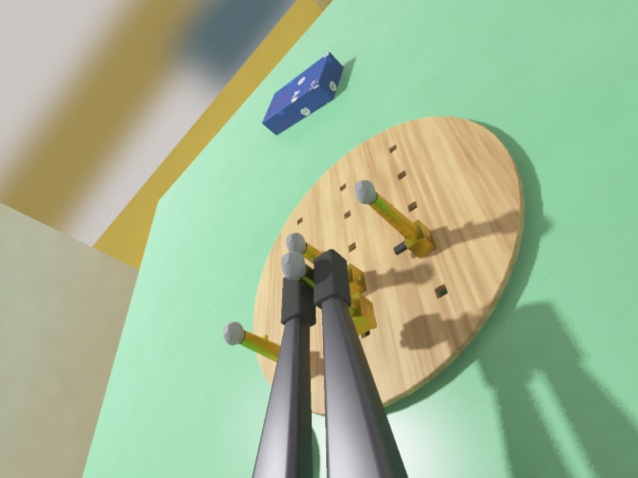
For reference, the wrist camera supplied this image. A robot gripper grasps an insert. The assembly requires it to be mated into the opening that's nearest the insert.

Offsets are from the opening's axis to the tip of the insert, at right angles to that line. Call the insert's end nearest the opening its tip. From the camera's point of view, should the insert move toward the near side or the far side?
Toward the far side.
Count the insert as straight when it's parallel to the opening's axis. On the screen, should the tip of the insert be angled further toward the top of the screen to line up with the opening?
Yes
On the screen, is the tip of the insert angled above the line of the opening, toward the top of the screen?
No
